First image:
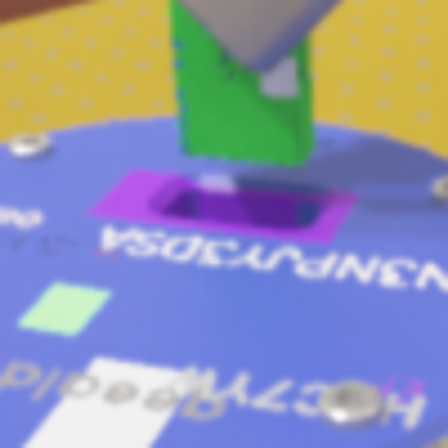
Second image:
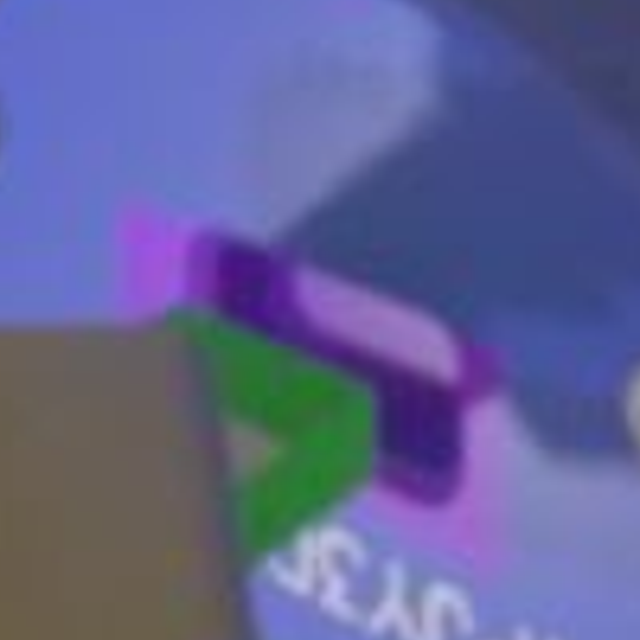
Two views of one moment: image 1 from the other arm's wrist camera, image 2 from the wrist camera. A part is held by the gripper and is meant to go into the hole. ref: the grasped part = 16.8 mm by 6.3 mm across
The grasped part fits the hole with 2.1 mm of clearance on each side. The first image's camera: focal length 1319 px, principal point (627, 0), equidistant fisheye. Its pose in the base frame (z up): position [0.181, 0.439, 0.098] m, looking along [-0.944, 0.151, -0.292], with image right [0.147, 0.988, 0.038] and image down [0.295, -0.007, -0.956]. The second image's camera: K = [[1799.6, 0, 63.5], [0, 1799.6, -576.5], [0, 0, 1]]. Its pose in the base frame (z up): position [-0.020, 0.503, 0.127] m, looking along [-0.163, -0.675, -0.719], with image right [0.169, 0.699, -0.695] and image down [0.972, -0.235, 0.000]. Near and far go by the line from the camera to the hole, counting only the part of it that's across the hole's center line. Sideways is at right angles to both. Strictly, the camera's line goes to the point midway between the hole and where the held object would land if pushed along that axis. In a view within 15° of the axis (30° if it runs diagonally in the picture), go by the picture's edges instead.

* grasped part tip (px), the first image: (248, 152)
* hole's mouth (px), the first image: (241, 200)
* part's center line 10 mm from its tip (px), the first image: (242, 79)
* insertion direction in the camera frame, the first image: [-0.04, 0.96, 0.29]
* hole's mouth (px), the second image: (315, 359)
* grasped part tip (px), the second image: (271, 386)
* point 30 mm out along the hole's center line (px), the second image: (9, 552)
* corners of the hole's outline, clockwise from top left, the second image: (200, 238), (445, 337), (445, 496), (200, 379)
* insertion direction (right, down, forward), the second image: [0.69, 0.00, 0.72]
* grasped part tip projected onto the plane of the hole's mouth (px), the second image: (328, 350)
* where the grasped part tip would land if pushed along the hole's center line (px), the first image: (251, 198)
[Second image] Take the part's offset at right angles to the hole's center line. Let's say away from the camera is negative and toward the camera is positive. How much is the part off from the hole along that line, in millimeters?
+1.5 mm
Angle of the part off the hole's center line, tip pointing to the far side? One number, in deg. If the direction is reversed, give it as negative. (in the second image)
0
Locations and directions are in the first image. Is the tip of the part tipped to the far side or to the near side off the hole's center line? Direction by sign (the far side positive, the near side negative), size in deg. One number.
0
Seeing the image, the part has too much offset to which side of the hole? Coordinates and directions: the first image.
The right
